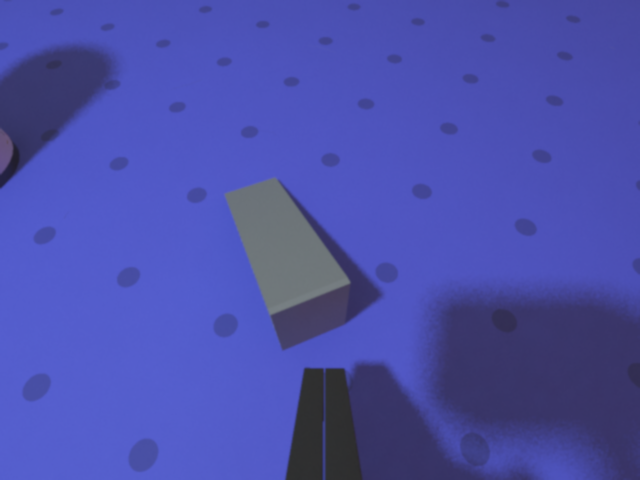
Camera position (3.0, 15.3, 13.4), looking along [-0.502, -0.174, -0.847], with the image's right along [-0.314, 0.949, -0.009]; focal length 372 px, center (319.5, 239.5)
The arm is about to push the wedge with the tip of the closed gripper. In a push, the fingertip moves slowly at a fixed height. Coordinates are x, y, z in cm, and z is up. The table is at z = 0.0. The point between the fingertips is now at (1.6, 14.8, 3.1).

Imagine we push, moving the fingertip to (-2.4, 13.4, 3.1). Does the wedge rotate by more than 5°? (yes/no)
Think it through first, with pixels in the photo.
The push goes from (324, 404) to (321, 262).
In the photo, it goes mostly up.
The center of mass is at (285, 261). Projected to the push's height, it's at (280, 234).
The push's line passes right of the center of mass.
Pushing up, right of the center of mass, turns it counterclockwise.
Answer: yes
